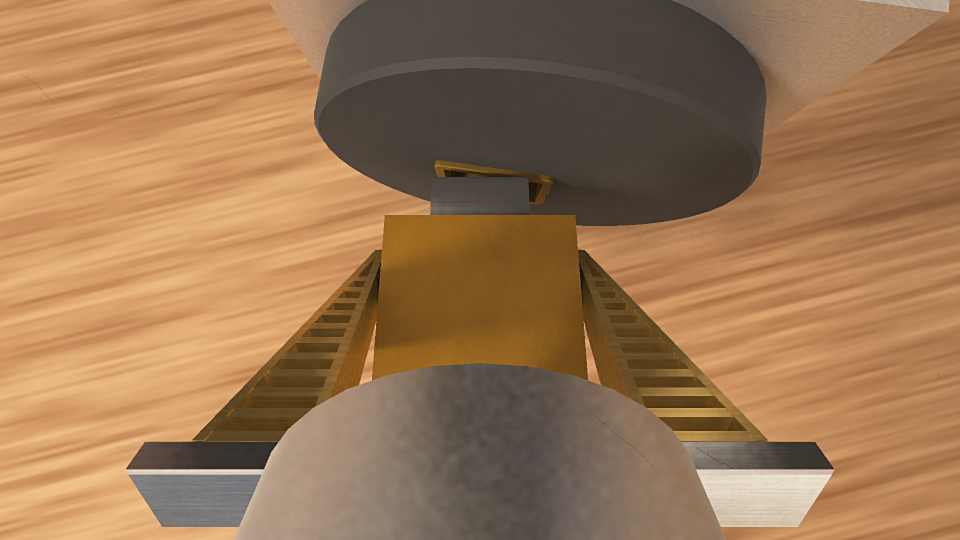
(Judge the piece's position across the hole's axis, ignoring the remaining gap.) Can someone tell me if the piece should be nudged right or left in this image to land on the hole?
It should be nudged right.
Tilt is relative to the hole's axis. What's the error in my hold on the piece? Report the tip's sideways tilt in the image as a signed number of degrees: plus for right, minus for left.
-7.8°
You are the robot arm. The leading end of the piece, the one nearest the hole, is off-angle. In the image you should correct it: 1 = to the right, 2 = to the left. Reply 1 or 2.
1
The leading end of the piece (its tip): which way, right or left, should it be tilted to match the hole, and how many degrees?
Right, 7.8°
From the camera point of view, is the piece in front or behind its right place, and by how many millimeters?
In front, 6.1 mm
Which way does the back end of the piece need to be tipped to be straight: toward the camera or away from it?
The back end needs to be tipped away from the camera.
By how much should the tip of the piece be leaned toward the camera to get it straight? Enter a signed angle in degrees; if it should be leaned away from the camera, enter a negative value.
14.7°
